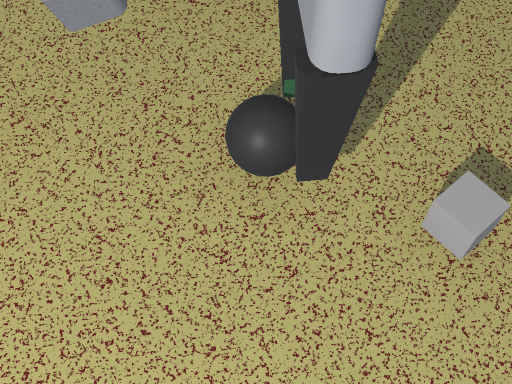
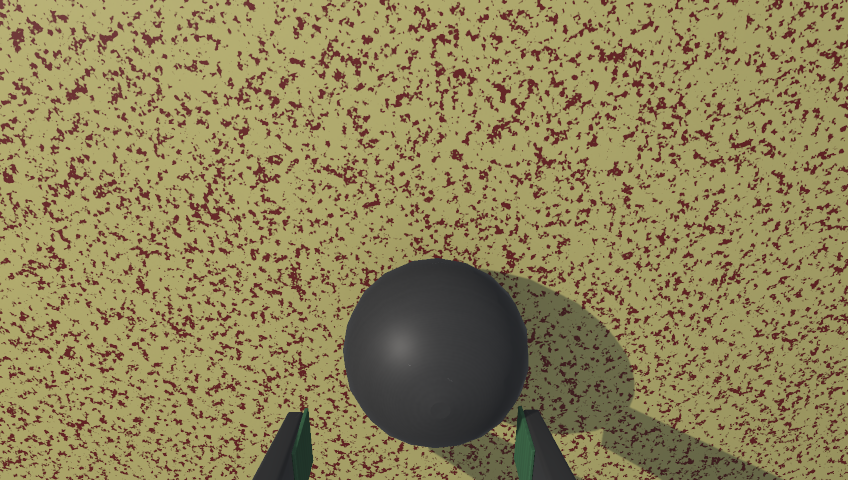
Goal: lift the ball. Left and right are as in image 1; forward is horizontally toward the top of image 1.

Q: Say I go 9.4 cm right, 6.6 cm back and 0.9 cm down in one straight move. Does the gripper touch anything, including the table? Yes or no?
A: Yes
